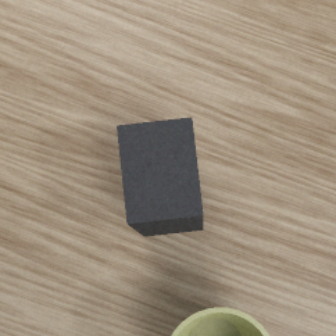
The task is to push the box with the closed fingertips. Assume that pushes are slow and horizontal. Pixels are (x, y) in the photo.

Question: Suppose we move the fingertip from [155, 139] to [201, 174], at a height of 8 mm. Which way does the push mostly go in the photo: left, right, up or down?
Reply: right

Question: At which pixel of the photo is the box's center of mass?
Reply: [165, 184]

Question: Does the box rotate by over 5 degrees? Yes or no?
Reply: Yes
